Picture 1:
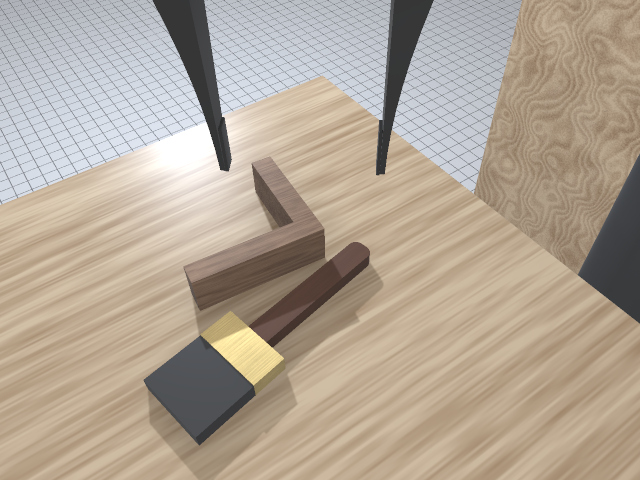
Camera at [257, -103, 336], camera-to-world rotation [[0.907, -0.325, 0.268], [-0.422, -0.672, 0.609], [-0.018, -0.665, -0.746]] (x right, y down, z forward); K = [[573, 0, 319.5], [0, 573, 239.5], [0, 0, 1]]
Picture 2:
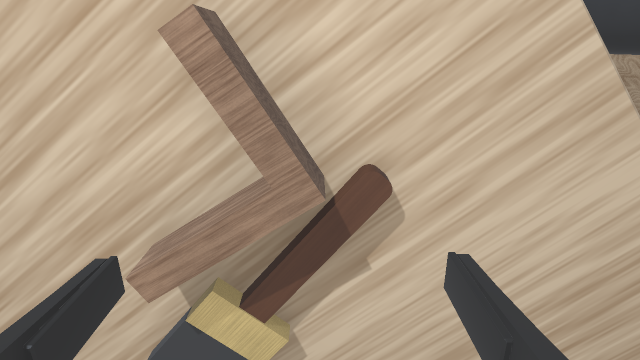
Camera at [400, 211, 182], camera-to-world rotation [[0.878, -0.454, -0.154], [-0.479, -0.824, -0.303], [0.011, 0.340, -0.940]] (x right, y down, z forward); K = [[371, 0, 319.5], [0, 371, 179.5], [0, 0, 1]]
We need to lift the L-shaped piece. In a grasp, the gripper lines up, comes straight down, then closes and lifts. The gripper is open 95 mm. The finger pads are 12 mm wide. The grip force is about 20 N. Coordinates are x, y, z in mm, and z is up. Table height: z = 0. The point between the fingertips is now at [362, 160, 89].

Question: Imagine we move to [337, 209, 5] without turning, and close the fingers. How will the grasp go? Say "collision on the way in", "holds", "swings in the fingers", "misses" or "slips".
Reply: holds

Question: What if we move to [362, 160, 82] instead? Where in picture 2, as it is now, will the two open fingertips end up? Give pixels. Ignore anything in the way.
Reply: [133, 260] and [437, 256]

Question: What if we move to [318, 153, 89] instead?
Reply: [26, 347] and [326, 343]

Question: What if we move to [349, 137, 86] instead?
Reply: [139, 337] and [431, 333]

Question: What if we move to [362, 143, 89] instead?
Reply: [158, 316] and [466, 312]
